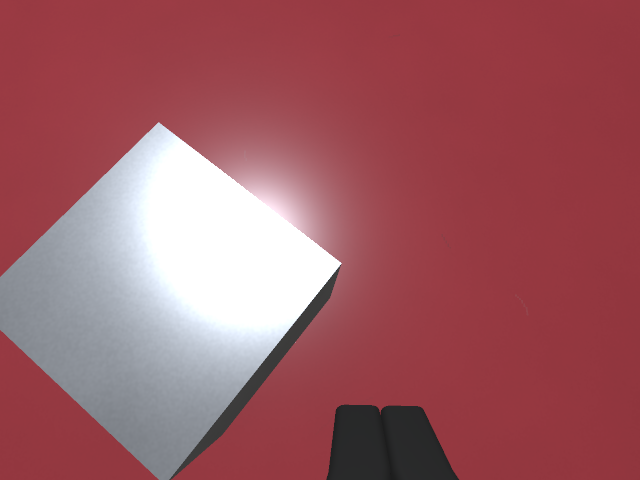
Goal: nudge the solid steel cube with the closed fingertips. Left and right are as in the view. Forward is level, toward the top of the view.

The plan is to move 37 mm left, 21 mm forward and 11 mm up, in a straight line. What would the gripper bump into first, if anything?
The solid steel cube

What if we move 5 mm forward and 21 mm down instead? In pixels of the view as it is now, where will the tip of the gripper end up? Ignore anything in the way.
(366, 389)

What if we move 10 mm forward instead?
(377, 372)

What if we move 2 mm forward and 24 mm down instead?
(365, 401)

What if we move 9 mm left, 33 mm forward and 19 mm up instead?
(342, 262)

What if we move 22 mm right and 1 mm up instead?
(475, 421)
